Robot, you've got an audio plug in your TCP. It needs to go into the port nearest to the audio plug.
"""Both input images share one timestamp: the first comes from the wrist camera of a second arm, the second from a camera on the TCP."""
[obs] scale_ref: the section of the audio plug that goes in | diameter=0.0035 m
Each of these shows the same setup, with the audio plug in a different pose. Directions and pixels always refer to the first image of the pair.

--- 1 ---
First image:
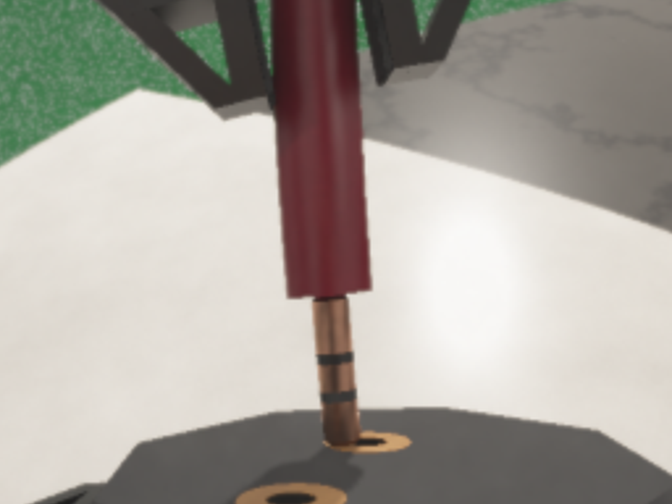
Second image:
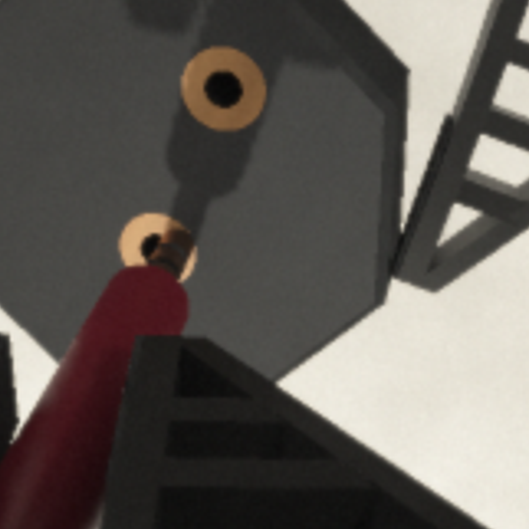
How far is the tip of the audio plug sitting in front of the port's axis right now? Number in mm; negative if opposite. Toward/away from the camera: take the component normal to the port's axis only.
2
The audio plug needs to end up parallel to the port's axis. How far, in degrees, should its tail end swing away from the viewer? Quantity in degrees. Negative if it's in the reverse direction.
0
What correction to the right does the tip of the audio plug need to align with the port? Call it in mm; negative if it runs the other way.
2
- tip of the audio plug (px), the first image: (343, 443)

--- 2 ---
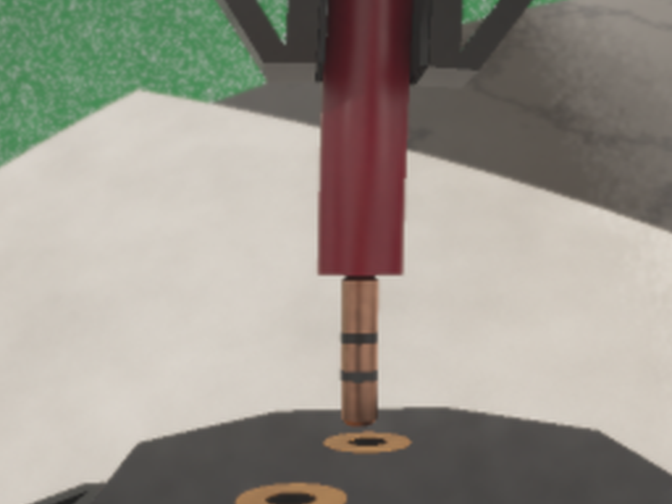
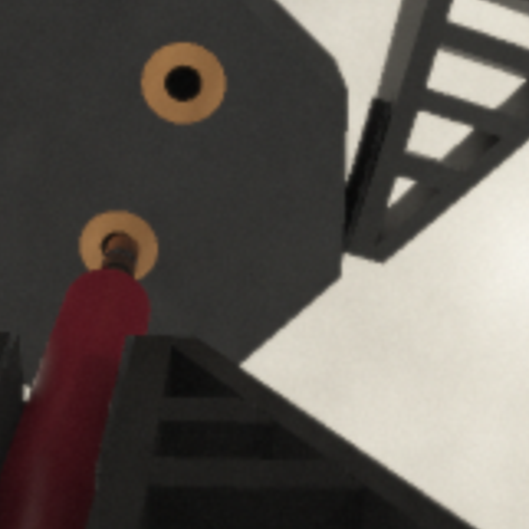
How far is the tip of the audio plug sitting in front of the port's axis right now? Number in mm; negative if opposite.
1
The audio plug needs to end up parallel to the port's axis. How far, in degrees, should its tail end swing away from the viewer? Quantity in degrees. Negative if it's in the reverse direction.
0
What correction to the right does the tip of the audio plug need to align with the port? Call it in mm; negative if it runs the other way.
1
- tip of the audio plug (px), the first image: (359, 423)

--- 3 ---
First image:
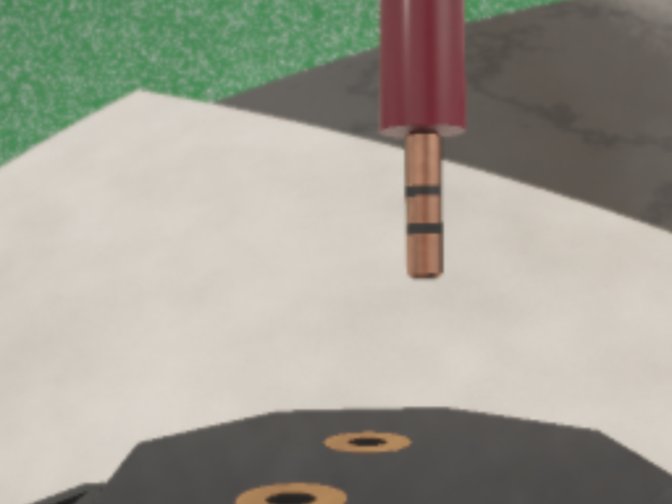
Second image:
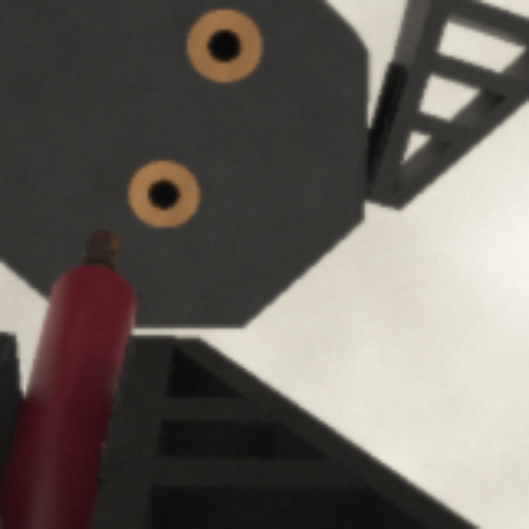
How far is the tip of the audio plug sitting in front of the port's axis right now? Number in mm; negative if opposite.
0
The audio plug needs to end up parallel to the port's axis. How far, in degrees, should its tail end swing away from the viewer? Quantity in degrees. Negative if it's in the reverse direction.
-1
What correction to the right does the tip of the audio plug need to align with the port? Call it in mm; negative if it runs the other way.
-5
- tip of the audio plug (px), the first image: (425, 279)

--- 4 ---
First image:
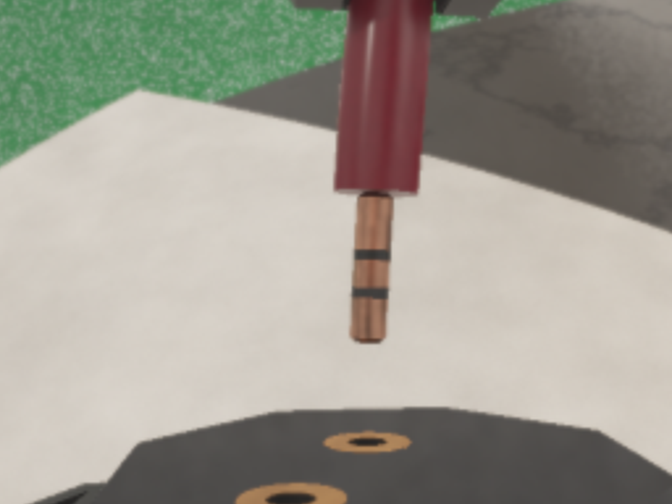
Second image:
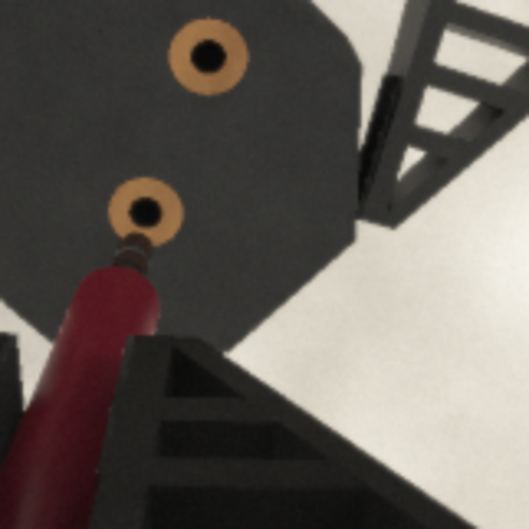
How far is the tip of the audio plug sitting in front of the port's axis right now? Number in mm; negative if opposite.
0
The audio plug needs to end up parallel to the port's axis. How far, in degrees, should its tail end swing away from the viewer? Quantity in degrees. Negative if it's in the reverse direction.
-1
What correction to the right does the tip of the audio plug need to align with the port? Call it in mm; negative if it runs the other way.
0
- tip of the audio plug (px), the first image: (367, 342)
